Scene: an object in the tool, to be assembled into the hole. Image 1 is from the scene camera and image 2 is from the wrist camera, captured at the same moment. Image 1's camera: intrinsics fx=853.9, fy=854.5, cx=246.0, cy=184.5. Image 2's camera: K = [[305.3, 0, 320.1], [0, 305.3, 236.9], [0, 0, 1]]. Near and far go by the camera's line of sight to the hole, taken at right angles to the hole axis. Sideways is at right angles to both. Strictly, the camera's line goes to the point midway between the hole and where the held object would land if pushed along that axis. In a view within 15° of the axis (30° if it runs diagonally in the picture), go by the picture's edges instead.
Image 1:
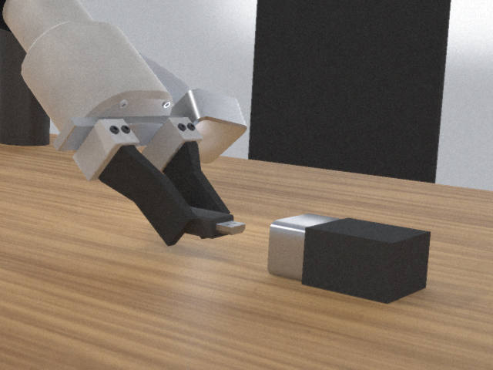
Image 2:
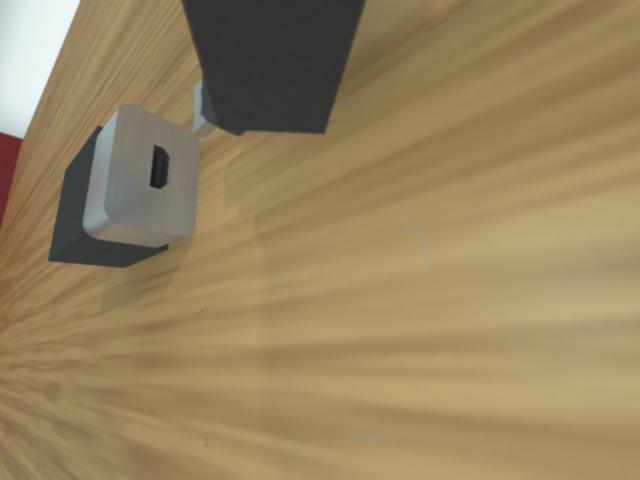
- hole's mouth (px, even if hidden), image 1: [289, 243]
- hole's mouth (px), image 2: [160, 167]
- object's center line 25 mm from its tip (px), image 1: [197, 221]
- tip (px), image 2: [202, 114]
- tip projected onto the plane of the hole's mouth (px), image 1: [287, 239]
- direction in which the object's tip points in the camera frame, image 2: [-0.75, 0.28, 0.60]
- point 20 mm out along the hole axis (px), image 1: [256, 237]
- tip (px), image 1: [238, 229]
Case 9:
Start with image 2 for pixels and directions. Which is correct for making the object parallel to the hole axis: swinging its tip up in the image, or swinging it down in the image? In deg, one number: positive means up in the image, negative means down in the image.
+3
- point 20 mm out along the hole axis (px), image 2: [192, 142]
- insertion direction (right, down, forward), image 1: [0.81, 0.13, -0.57]
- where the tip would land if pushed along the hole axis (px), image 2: [152, 157]
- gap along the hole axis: 29.5 mm
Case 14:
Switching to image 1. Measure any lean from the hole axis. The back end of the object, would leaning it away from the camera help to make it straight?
Yes
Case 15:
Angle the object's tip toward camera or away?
toward
